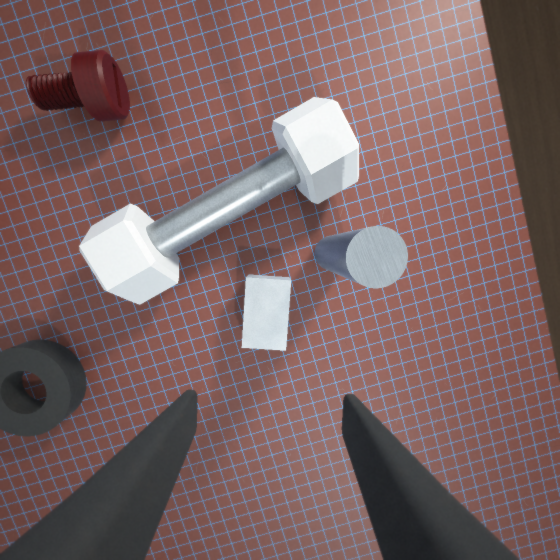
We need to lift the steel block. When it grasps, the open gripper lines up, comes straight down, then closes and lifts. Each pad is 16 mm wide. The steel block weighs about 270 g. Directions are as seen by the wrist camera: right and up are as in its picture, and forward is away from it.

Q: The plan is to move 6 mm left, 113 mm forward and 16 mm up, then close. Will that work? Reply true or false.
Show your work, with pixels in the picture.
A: Open fingertips: [231, 320] and [301, 322]
Their height above the table: 18 mm
Way in: clear.
The fingers overlap it by 5 mm from their tips.
Width at the pads: 30 mm
Once gripped, the pads press on it head-on.
Weight: about 270 g
Center of mass: [266, 311], 6 mm horizontally from the middle of where it's gripped
The pads can hold that.
Answer: true

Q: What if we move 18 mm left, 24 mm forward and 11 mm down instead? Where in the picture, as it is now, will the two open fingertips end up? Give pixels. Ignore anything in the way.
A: [170, 413] and [288, 416]

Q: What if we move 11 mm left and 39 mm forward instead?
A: [196, 375] and [302, 377]
